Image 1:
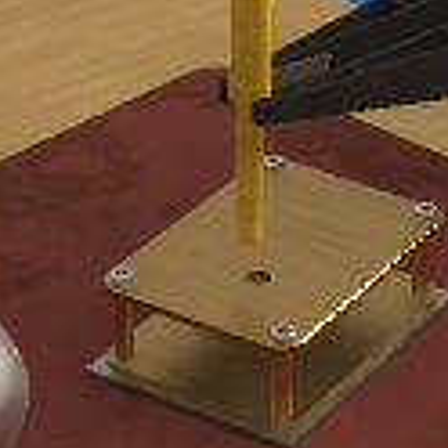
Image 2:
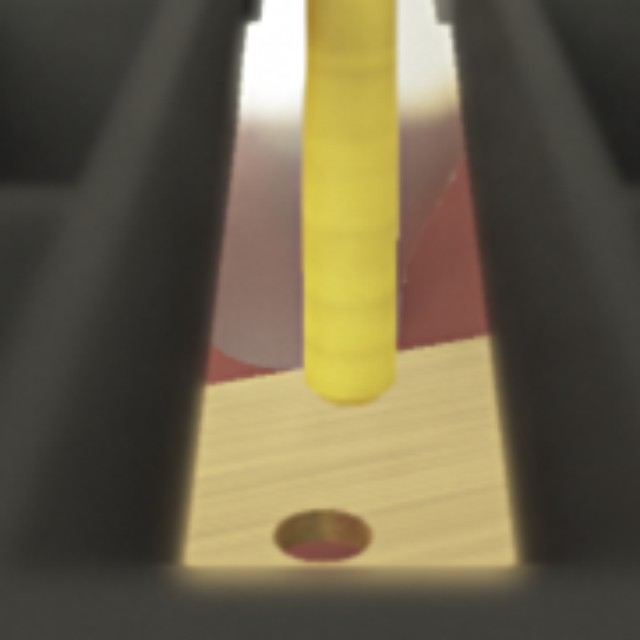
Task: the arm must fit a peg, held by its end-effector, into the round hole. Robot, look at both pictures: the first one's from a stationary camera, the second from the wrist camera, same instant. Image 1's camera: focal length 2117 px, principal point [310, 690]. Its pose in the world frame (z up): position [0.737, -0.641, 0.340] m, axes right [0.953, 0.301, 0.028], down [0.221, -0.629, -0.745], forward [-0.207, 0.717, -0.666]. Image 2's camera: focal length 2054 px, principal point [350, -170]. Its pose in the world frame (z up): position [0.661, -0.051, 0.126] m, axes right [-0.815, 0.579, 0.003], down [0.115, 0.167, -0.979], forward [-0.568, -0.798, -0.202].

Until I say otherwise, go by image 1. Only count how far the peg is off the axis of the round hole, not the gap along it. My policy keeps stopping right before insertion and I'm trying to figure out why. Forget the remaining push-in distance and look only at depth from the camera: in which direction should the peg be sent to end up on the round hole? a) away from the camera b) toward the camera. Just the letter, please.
b

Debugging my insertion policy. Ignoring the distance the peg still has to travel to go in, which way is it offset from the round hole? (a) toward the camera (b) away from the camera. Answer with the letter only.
b

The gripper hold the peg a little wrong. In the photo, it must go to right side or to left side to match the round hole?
Right side

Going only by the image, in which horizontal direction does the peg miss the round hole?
Leftward
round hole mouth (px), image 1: [257, 277]
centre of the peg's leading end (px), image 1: [248, 240]
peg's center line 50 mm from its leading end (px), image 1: [250, 63]
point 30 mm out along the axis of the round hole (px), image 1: [259, 176]
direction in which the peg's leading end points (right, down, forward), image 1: [-0.03, 0.74, 0.67]
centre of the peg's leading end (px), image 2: [349, 393]
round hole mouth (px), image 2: [323, 535]
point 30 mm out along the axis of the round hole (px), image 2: [323, 158]
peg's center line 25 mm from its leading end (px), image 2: [349, 74]
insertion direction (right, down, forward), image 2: [0.00, 0.98, 0.20]
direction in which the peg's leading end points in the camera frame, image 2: [0.00, 0.98, 0.20]
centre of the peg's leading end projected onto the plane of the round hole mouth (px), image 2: [349, 524]
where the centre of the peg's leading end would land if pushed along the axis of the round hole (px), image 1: [248, 276]
